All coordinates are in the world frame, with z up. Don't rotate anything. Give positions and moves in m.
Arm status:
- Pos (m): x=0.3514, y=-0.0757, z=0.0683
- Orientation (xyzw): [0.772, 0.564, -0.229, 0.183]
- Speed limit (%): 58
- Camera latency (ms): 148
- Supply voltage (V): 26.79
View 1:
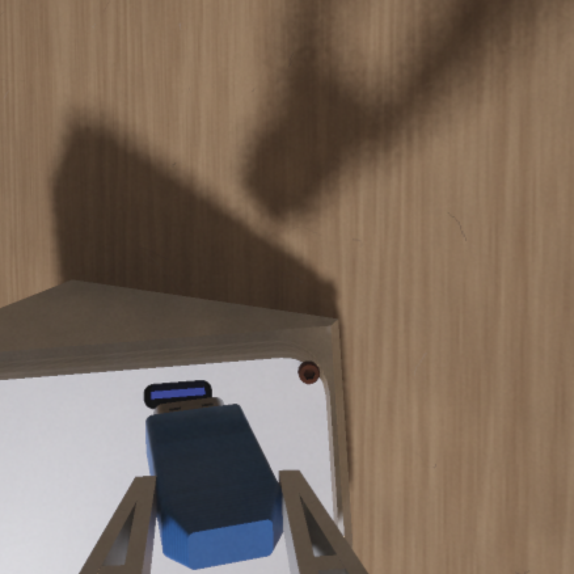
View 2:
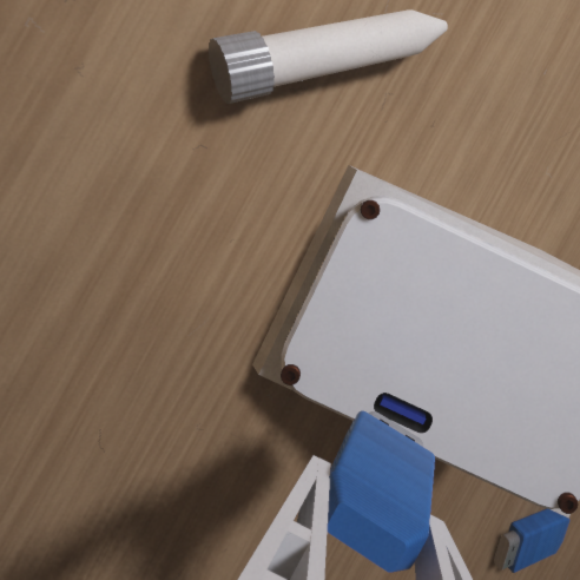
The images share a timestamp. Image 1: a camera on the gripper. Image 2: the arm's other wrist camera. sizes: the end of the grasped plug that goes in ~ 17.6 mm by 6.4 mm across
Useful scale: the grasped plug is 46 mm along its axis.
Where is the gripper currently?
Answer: x=0.3514, y=-0.0757, z=0.0683
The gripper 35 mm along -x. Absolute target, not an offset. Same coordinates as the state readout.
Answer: x=0.3164, y=-0.0757, z=0.0683
